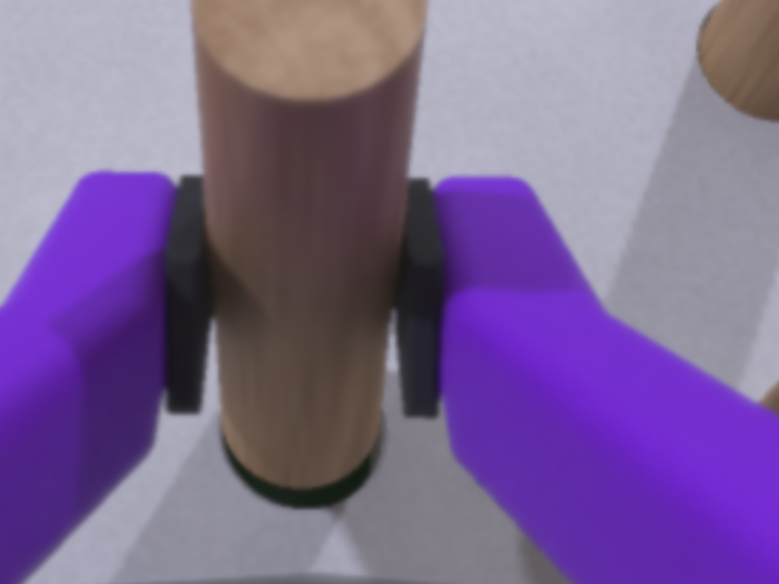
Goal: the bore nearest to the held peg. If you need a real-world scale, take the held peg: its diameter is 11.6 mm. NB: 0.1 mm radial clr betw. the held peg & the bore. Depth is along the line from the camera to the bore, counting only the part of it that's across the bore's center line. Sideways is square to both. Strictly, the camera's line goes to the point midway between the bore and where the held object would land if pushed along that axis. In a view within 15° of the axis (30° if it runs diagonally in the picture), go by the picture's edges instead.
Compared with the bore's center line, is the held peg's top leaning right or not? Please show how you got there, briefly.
Tip at (300,410)
50 mm back along its center line: (307,78)
If it were straight, that would be at (433,82)
The difference has a component of 117.3 px left
At about 19.21 px/mm, that's 117.3 / 19.21 = 6.1 mm
Its top leans asin(6.1 / 50) = 7° that way, so its tip points right
Answer: no
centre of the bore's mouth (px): (303,430)
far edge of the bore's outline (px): (331,361)
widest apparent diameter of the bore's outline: 161 px
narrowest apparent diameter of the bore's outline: 151 px
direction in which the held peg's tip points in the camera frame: [0.01, 0.48, 0.88]
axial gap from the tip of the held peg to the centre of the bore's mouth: 3.0 mm
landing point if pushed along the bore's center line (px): (295,424)
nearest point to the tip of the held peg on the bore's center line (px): (309,416)
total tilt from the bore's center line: 8 degrees
